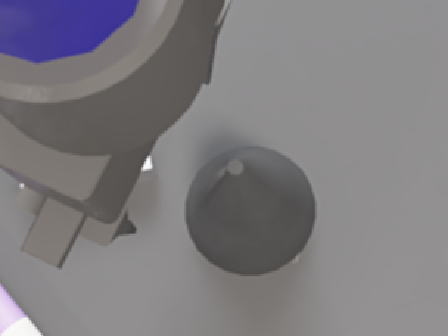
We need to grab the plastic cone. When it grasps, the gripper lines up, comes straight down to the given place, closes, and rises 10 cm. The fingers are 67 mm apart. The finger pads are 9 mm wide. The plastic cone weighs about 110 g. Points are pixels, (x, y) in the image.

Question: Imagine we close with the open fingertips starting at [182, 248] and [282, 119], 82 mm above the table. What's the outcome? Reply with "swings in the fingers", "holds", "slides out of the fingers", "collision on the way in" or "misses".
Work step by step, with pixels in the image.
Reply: Way in: clear.
The fingers overlap it by 22 mm from their tips.
Width at the pads: 18 mm
Once gripped, the pads press on it about 15° from head-on.
Weight: about 110 g
Center of mass: [246, 199], 1 mm horizontally from the middle of where it's gripped
The pads can hold that.
Answer: holds
